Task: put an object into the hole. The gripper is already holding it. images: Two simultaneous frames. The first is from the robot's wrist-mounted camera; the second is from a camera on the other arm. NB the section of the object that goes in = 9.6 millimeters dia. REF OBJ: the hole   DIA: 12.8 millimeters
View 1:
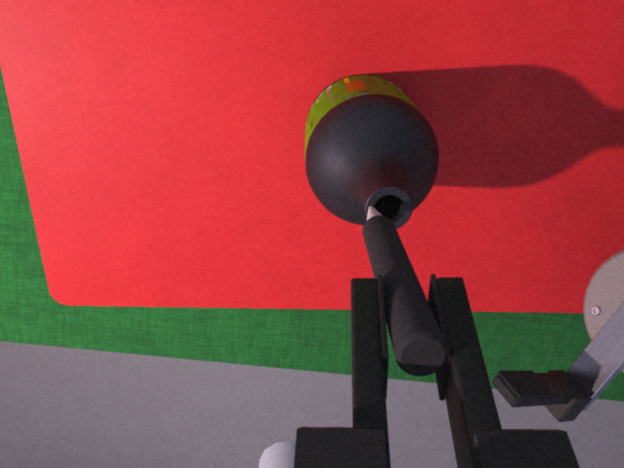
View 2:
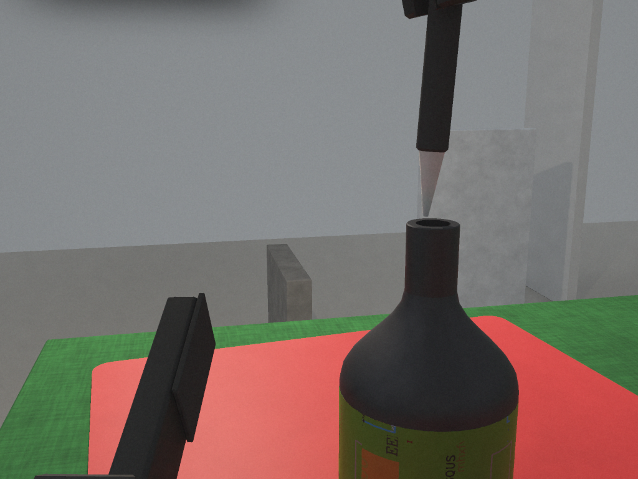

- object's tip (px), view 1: [370, 208]
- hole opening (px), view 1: [389, 209]
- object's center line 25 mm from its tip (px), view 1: [378, 230]
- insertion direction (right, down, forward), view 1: [-0.01, -0.43, 0.90]
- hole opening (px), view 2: [433, 223]
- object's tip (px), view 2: [425, 216]
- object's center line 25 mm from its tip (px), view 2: [431, 150]
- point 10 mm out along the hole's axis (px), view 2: [434, 196]
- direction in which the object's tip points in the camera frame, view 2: [-0.06, 0.98, 0.21]
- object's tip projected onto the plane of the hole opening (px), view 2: [425, 219]
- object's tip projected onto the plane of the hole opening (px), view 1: [370, 207]
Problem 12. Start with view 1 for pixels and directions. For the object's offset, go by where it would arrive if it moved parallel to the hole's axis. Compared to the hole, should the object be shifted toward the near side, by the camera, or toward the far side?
Toward the far side, 3 mm.
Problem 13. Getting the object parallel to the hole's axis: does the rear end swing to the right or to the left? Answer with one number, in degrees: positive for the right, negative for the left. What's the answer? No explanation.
-1
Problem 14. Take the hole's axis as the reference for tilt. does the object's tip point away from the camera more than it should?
yes
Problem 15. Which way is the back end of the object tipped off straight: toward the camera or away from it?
The back end is tipped toward the camera.
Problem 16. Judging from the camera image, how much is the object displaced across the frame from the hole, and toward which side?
7 mm toward the left
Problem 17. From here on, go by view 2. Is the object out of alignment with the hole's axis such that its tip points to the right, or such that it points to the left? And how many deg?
3° left
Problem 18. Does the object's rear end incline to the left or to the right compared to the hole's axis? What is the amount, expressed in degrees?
3° right
